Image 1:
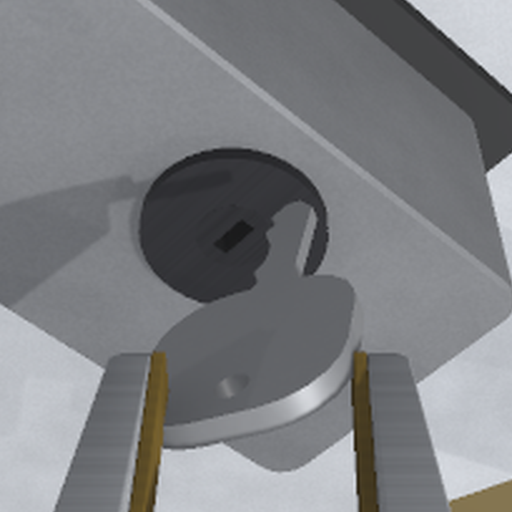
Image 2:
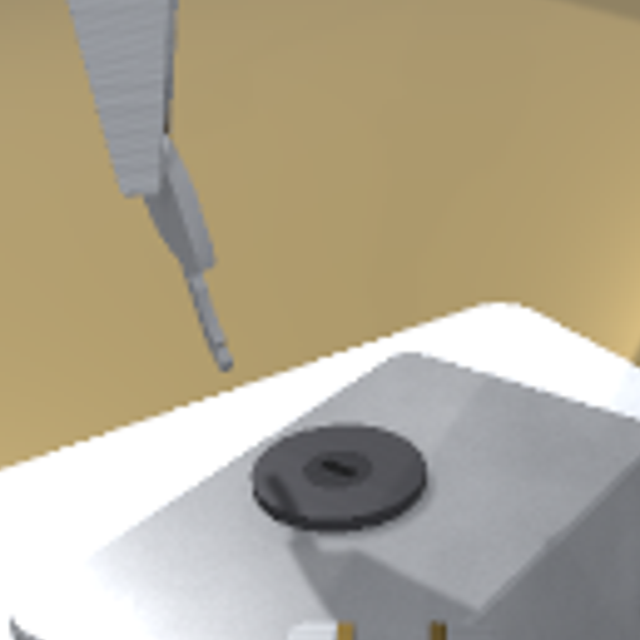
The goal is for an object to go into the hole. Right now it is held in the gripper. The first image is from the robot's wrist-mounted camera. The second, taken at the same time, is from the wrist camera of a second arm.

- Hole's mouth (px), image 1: [233, 236]
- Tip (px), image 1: [296, 208]
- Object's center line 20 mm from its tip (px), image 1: [273, 282]
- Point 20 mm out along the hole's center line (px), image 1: [227, 323]
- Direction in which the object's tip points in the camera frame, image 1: [0.15, -0.38, 0.91]
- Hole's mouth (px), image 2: [338, 468]
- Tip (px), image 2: [225, 368]
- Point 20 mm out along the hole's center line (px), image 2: [331, 367]
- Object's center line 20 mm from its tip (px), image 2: [193, 274]
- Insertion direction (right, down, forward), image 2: [0.03, 0.89, 0.46]
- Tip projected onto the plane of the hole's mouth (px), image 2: [234, 448]
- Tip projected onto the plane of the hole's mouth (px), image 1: [296, 143]
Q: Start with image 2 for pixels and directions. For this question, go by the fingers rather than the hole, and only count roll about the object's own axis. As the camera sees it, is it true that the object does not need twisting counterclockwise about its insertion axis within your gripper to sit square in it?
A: Yes
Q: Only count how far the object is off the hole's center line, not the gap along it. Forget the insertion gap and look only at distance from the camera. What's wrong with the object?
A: Too far from the camera.
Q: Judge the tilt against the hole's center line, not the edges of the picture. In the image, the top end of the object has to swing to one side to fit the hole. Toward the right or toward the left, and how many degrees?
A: Toward the right, 10.0°
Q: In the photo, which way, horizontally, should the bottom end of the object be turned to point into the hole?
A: Left
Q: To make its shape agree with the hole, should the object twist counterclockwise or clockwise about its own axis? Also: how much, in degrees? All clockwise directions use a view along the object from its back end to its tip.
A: Counterclockwise, 25.1°
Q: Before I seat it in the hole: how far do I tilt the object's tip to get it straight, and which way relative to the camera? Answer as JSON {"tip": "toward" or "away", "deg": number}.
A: {"tip": "toward", "deg": 8.4}
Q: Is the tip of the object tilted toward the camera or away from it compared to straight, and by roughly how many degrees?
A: Away from the camera, 8.4°
